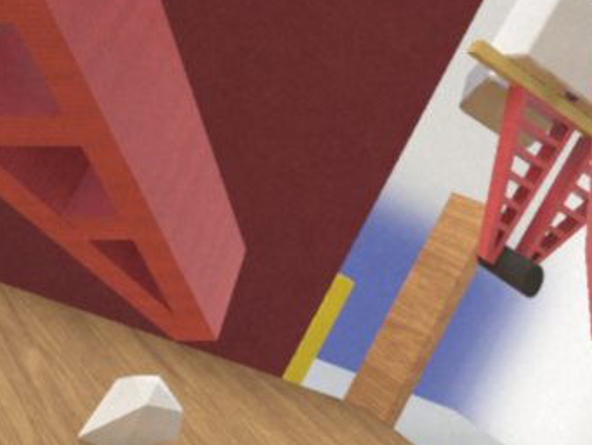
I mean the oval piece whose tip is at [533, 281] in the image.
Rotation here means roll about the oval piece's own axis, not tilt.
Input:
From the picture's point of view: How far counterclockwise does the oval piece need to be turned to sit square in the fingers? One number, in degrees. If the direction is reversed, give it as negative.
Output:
-19

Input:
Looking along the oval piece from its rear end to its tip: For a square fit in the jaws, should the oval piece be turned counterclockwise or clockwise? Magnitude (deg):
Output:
counterclockwise, 19 degrees

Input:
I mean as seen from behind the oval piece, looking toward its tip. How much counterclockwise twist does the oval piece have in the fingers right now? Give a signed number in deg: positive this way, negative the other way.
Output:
-19

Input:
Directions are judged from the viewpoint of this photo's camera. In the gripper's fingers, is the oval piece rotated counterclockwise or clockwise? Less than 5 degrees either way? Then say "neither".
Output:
counterclockwise
